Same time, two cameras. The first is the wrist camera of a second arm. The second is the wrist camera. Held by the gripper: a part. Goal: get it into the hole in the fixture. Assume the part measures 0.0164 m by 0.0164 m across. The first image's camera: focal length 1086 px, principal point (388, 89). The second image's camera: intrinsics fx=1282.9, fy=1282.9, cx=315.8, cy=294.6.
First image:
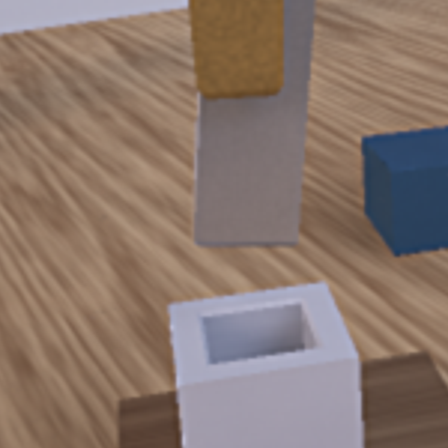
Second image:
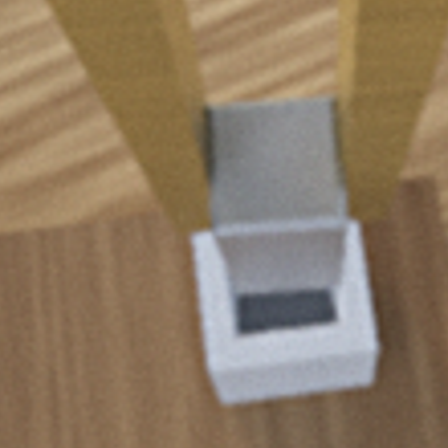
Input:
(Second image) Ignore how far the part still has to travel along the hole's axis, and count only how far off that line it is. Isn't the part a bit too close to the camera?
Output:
No

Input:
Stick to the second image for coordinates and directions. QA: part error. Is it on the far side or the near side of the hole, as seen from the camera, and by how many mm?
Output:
Far side, 1.1 mm

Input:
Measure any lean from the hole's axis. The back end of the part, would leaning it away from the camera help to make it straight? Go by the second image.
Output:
Yes

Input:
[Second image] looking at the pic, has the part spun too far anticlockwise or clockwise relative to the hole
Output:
clockwise

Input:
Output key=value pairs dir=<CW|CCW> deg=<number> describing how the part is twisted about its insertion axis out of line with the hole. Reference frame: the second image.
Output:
dir=CW deg=4

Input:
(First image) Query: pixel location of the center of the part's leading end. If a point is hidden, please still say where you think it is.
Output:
(243, 228)

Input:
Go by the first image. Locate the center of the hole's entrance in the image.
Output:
(258, 329)

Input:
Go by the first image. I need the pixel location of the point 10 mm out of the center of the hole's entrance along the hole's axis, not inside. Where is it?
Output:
(254, 274)

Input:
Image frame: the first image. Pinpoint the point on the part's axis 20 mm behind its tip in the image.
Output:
(249, 112)

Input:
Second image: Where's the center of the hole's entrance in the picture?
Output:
(282, 280)

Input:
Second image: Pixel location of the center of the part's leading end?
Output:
(286, 240)

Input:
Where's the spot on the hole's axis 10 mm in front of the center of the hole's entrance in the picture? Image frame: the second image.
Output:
(280, 263)

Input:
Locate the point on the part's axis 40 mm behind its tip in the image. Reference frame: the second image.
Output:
(277, 180)

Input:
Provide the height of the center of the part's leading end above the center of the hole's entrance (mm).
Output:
17.8 mm

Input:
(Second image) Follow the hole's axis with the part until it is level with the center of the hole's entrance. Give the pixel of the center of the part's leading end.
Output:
(289, 273)

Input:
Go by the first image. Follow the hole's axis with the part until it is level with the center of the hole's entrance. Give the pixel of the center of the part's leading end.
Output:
(250, 326)

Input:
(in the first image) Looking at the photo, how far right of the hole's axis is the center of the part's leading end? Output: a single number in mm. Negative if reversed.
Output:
-1.2

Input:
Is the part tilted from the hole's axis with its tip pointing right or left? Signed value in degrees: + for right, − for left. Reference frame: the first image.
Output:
-7

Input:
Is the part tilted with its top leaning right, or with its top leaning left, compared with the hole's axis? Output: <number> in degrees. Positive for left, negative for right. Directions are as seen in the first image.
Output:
-7

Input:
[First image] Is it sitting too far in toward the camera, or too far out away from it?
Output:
Too far out away from it

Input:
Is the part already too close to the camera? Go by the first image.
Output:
No
